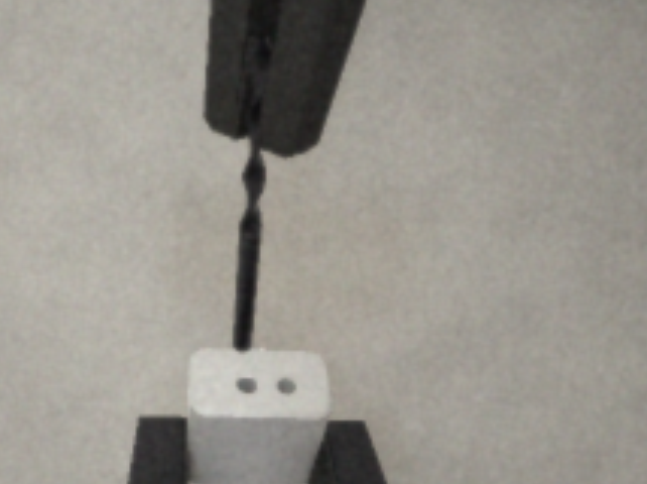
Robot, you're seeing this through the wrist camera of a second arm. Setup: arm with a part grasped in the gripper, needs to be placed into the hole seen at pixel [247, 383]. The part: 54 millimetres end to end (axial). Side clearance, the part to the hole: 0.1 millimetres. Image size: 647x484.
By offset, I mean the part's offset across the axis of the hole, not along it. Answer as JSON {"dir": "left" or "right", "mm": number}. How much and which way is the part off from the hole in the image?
{"dir": "left", "mm": 1.9}

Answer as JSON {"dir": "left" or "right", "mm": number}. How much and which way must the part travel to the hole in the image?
{"dir": "right", "mm": 1.9}

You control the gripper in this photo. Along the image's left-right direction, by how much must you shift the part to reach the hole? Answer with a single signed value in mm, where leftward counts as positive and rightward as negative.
-1.9 mm

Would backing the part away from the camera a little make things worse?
Yes

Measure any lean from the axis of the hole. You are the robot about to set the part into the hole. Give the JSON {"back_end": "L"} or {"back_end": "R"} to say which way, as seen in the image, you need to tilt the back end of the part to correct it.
{"back_end": "R"}
